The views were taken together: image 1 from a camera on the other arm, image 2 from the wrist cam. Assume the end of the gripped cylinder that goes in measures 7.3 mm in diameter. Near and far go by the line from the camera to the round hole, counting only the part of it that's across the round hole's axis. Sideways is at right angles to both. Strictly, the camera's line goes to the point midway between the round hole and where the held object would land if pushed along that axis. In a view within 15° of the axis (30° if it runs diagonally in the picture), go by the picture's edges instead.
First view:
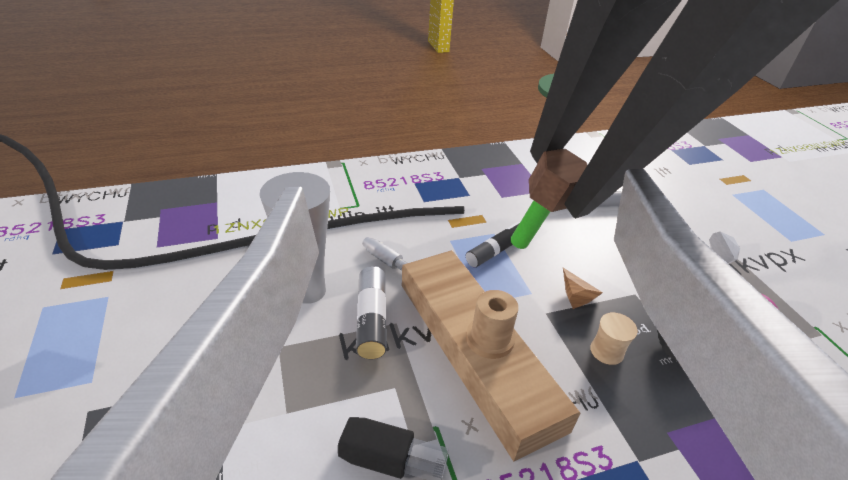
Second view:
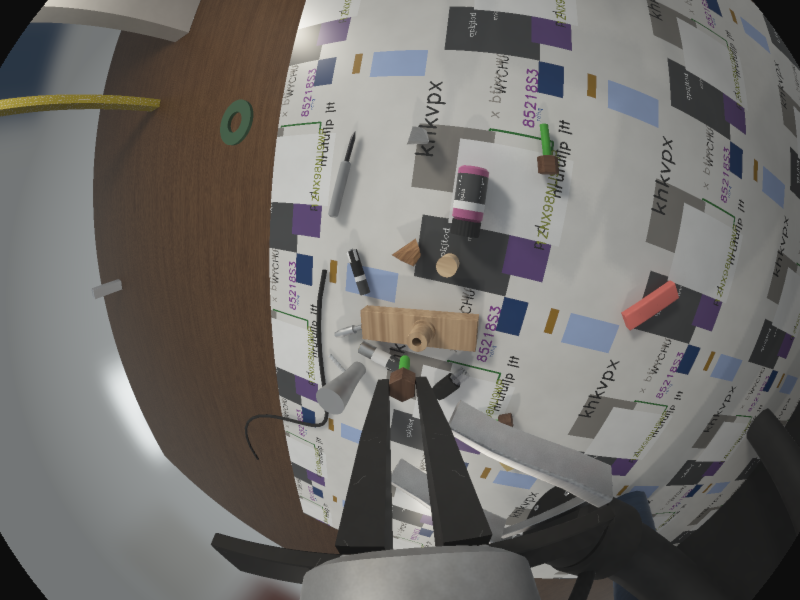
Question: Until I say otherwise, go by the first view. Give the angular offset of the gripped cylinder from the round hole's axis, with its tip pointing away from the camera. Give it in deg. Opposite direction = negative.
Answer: 9

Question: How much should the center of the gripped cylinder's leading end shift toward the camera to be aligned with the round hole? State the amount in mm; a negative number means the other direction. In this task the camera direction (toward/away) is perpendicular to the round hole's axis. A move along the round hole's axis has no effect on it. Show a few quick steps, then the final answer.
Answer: The first view: tip at [519, 241], round hole at [497, 304]
The second view: tip at [405, 360], round hole at [416, 342]
Let g be the gap along the axis, d the offset away from the first view's camera, and s the offset to the right in the first view
s ≈ 3.1 mm
In the first view it looks 25.5 mm out along the axis: 0.69 g + 0.72 d - 0.01 s = 25.5
In the second view it looks -0.4 mm across the axis (right is positive): -0.97 d + 0.24 s = -0.4
Solving: g = 35.8 mm, d = 1.2 mm
Final answer: 1.2

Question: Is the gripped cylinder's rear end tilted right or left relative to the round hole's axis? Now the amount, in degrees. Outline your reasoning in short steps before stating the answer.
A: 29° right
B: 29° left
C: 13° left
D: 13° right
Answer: Tip at [519, 241]
30 mm back along its center line: [552, 188]
If it were straight, that would be at [534, 175]
The difference has a component of 19.9 px right
At about 2.97 px/mm, that's 19.9 / 2.97 = 6.7 mm
Its rear end leans asin(6.7 / 30) = 13° that way, so its tip points left
Final answer: D
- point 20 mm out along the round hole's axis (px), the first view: [505, 270]
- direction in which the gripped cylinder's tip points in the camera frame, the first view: [-0.23, 0.58, 0.78]
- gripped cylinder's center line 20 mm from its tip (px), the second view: [403, 373]
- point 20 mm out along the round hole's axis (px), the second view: [409, 353]
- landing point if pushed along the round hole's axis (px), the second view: [418, 339]
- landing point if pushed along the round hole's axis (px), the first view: [505, 304]

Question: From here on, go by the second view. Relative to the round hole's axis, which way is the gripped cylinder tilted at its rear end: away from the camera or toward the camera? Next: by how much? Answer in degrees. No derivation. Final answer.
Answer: 11° toward

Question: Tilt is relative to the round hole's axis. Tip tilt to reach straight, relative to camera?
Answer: 11° toward the camera.
